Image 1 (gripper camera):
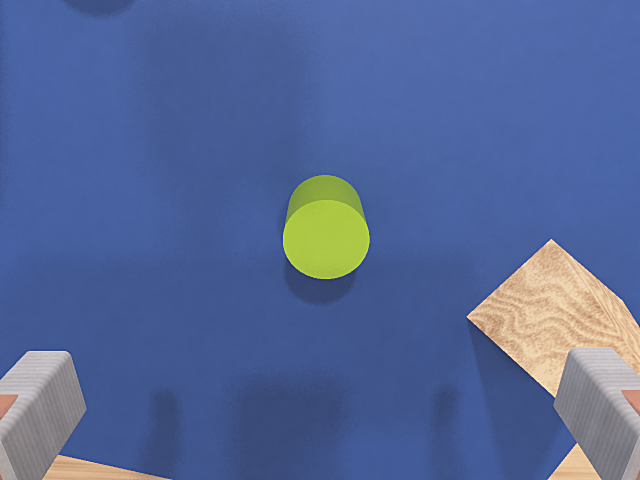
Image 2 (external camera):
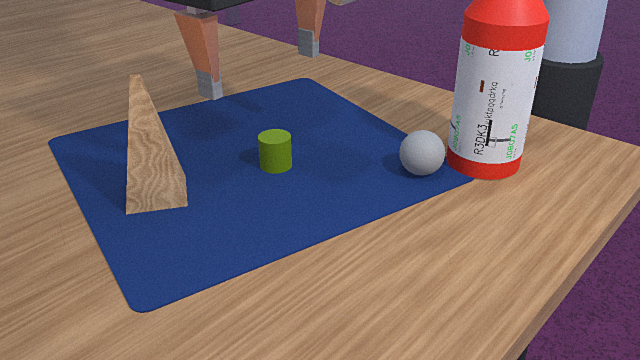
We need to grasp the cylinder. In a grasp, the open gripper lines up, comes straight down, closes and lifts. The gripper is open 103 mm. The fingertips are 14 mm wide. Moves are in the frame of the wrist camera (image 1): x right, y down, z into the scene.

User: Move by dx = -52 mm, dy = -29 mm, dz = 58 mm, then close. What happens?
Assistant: A finger hits the cylinder on the way in.
